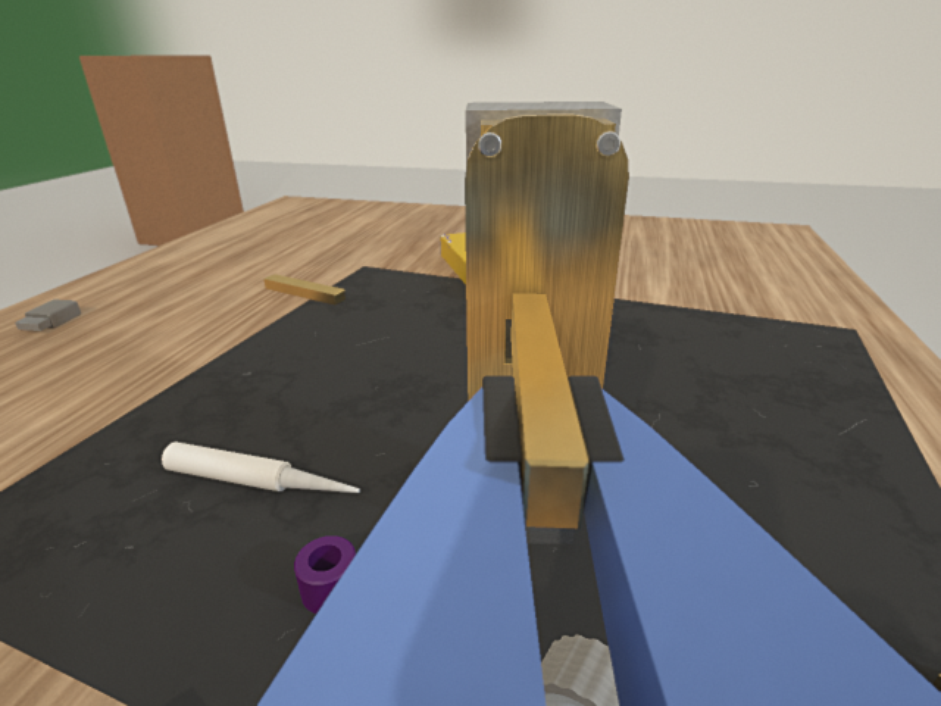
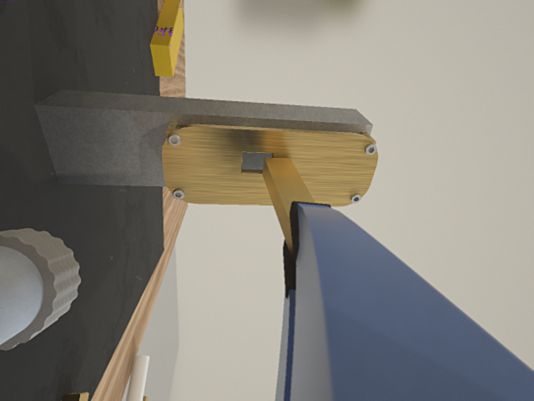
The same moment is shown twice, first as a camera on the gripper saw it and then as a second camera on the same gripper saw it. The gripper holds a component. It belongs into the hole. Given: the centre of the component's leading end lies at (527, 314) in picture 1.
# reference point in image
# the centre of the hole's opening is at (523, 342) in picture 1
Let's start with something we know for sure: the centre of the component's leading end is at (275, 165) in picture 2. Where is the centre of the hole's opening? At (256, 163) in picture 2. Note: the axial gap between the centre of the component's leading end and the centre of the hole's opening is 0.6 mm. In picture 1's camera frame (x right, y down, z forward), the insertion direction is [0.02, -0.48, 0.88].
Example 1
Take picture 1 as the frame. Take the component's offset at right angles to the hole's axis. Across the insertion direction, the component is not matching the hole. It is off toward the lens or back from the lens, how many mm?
Toward the lens, 8 mm.

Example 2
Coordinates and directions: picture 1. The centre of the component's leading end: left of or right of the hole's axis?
right

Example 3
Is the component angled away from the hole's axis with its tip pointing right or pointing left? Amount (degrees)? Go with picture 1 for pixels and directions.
right, 1°

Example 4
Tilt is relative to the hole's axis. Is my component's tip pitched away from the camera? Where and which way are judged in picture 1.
Yes.

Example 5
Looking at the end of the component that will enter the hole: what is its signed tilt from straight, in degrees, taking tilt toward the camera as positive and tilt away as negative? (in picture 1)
-5°
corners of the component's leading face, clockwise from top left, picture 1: (514, 294), (543, 295), (540, 333), (513, 333)
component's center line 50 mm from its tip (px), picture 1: (543, 422)
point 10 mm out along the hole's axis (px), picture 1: (526, 361)
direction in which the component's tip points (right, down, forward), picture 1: [0.05, -0.41, 0.91]
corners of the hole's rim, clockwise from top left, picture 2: (242, 152), (272, 153), (270, 173), (241, 172)
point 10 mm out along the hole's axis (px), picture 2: (258, 174)
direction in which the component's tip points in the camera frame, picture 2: [-0.18, -0.54, 0.83]
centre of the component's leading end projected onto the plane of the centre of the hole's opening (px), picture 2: (275, 165)
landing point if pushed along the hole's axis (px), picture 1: (527, 313)
